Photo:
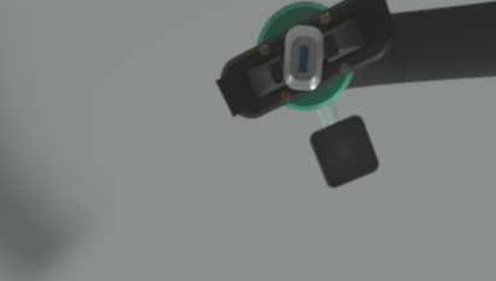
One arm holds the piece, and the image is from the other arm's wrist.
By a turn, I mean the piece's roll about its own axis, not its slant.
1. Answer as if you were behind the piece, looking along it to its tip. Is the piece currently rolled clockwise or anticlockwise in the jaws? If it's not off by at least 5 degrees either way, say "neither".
anticlockwise
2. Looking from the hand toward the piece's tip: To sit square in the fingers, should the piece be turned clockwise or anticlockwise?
clockwise
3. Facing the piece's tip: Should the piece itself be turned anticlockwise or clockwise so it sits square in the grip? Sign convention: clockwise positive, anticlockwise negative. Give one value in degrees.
-28.5
